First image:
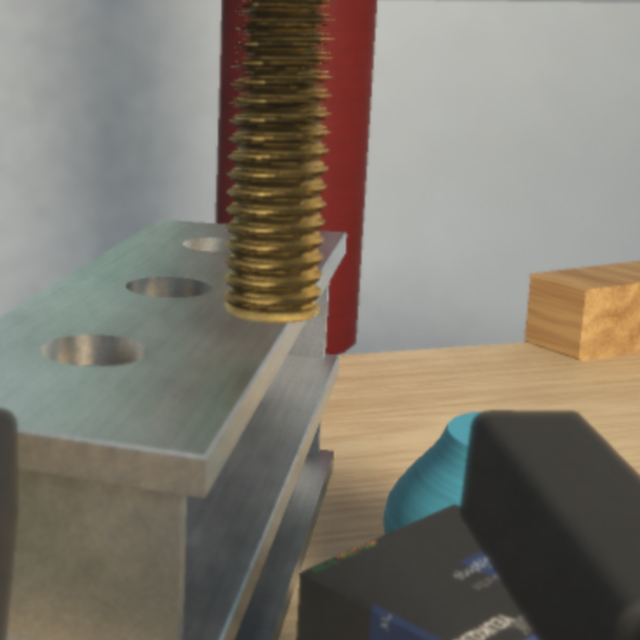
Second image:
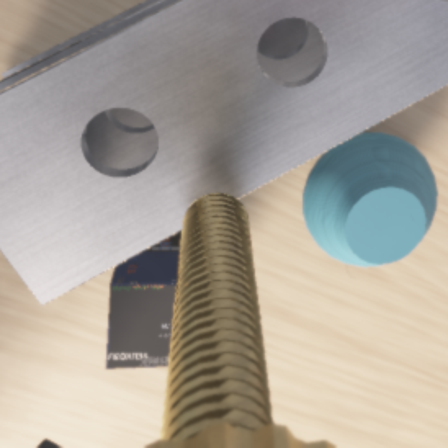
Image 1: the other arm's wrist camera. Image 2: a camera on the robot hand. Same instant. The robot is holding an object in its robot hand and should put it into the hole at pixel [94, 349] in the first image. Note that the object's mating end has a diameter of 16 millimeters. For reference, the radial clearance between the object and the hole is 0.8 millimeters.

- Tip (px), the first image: [271, 310]
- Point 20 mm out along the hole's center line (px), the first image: [95, 230]
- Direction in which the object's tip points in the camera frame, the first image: [-0.01, 0.98, 0.20]
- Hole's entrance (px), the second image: [120, 143]
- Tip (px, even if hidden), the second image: [216, 221]
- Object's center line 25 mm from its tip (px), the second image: [216, 276]
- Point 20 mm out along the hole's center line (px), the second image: [106, 175]
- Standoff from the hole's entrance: 6.5 mm
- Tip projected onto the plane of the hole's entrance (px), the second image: [215, 209]
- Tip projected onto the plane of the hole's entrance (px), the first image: [269, 349]
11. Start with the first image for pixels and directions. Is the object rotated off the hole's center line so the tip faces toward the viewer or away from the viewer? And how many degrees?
0.0°
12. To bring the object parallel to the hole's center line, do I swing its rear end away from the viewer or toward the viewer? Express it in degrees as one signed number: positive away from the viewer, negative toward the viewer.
0.0
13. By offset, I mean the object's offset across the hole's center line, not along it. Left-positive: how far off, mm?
-28.6 mm
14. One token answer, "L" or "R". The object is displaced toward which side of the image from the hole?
R
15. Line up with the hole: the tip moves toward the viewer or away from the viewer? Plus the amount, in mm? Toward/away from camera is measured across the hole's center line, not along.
4.1 mm toward
